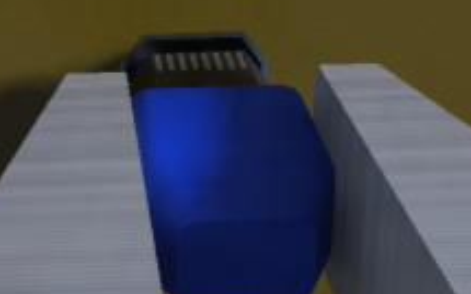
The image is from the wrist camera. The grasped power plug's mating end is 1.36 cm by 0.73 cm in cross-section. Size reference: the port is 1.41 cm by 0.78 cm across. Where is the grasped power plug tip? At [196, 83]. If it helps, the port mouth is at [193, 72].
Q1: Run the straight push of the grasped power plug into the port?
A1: Yes. It's lined up and straight, so push it straight in.
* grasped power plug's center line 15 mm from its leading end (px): [218, 164]
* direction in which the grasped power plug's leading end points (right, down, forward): [-0.03, -0.33, 0.94]
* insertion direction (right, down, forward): [-0.03, -0.33, 0.94]
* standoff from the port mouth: 2.6 mm
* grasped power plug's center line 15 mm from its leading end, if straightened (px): [218, 164]
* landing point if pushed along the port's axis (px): [193, 72]
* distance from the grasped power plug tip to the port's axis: 0.1 mm
